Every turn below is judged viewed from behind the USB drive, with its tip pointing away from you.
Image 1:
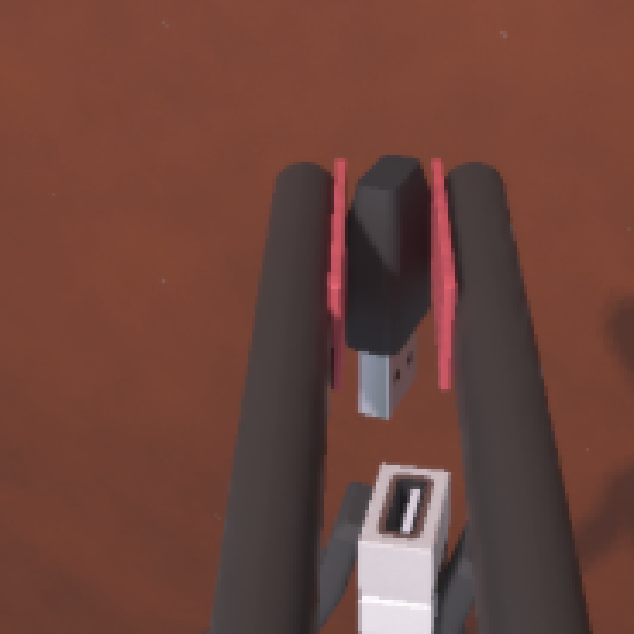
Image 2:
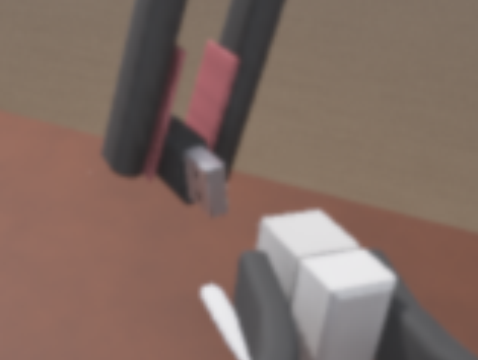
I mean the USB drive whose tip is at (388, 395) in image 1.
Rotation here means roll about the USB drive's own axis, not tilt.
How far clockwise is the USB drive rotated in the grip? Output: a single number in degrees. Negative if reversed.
22
